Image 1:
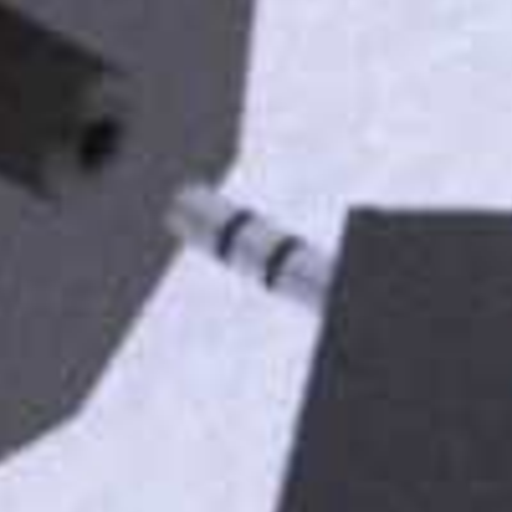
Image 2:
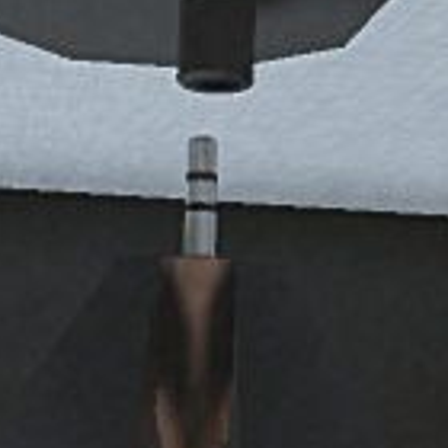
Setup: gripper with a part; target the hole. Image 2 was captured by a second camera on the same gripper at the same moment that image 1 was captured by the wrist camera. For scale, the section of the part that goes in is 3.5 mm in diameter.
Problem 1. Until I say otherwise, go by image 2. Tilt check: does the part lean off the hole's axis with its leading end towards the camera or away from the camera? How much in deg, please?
0°
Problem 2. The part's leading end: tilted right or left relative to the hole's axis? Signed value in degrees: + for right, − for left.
0
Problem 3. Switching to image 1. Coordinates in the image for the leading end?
(180,205)
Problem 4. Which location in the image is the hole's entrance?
(98,143)
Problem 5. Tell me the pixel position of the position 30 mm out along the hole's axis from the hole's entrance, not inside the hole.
(506,372)
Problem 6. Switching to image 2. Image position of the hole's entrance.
(215,85)
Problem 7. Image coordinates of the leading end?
(202,138)
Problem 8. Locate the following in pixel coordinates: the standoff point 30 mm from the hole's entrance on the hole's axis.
(207,350)
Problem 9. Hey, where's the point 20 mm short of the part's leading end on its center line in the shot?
(197,315)
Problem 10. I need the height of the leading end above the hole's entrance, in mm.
6.4
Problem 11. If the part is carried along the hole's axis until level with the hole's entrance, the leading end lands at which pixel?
(204,84)
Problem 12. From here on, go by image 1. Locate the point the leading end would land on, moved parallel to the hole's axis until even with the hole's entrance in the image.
(99,159)
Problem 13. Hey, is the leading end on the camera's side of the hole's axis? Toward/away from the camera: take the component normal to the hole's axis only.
No
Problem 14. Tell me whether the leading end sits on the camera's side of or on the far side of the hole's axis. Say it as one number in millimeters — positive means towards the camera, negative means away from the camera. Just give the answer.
-1.0
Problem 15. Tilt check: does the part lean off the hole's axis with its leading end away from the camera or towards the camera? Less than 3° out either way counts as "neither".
neither
